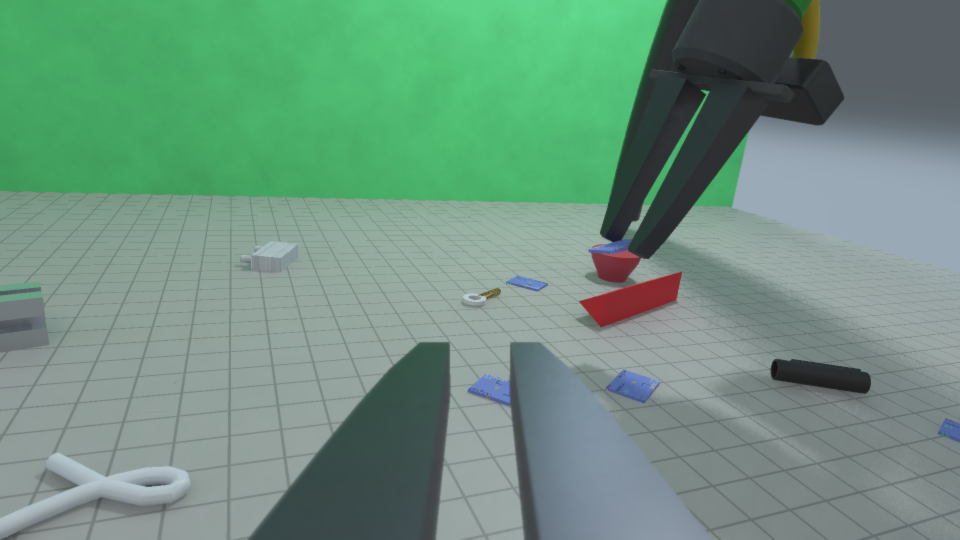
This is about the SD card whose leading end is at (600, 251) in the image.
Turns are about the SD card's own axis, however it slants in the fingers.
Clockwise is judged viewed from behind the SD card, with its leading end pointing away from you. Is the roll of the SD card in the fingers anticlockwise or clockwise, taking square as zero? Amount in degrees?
16° clockwise
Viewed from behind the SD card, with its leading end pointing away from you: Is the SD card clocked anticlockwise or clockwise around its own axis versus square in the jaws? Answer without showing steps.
clockwise
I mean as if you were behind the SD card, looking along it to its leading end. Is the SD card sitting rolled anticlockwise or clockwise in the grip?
clockwise
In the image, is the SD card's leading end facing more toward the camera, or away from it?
toward
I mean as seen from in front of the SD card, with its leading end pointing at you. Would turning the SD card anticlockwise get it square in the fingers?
no
